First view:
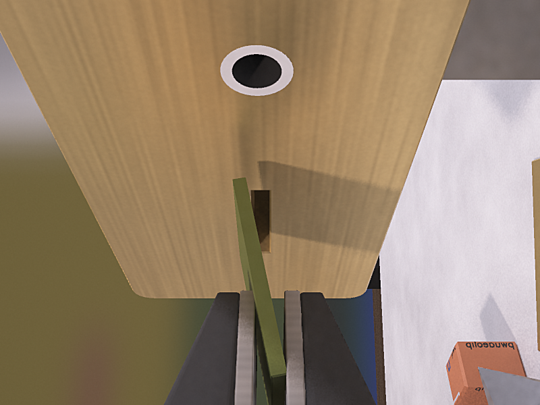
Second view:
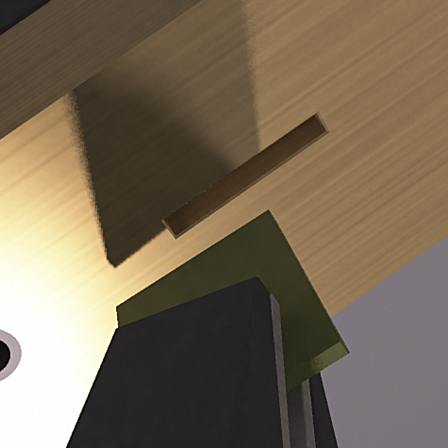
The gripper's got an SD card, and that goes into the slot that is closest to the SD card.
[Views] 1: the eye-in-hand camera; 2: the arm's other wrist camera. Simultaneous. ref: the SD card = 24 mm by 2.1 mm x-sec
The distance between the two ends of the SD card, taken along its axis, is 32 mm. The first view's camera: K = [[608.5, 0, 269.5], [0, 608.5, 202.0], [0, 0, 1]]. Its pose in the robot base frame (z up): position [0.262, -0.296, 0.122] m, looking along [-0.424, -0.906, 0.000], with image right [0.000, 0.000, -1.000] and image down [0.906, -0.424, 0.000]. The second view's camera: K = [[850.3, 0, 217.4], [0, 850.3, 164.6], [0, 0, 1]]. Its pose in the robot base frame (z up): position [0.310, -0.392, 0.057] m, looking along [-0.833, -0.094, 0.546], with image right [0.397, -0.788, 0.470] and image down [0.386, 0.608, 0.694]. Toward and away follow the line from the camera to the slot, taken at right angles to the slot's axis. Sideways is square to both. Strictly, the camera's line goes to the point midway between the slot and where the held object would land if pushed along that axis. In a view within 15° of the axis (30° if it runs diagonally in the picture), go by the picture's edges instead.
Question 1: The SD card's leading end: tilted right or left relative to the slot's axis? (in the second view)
Right
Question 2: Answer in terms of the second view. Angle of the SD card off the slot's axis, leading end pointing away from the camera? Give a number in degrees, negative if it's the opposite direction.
+11
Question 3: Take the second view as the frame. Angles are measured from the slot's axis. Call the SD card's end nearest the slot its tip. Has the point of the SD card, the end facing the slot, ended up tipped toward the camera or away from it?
Away from it
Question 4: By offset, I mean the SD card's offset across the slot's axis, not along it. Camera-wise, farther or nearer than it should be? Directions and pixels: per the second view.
Farther
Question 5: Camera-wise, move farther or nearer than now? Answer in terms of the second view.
Nearer
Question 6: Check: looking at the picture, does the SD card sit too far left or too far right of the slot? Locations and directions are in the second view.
Too far left
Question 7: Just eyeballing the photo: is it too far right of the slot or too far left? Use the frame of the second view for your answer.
It's too far left.
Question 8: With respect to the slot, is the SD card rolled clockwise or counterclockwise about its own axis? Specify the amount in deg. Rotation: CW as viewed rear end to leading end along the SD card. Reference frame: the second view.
0°
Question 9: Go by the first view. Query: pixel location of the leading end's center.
(242, 219)
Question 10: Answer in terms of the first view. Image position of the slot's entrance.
(261, 224)
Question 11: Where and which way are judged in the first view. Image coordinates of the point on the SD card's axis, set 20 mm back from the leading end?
(263, 326)
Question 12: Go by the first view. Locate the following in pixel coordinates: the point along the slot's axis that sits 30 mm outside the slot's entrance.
(259, 381)
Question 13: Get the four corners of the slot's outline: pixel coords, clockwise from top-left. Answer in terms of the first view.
(250, 190), (269, 190), (269, 252), (253, 252)
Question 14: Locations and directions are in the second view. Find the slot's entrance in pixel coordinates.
(246, 175)
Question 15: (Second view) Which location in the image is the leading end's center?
(195, 263)
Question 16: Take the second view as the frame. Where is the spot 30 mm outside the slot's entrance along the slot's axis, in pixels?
(345, 302)
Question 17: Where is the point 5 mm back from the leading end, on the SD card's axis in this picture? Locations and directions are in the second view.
(201, 281)
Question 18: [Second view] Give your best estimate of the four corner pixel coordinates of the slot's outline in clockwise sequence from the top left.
(163, 220), (317, 113), (327, 131), (176, 236)
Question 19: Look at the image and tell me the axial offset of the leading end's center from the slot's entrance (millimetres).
6
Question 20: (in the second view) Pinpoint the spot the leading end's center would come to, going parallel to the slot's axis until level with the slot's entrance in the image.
(183, 241)
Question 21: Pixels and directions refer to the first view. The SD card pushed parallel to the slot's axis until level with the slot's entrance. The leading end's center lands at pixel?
(243, 191)
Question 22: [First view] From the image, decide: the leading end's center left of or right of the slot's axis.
Left
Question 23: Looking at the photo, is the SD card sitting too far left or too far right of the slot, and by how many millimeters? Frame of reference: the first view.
Too far left, 3 mm
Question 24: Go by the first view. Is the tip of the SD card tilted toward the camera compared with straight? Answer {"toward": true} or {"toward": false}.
{"toward": false}
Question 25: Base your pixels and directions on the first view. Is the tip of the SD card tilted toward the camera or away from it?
away
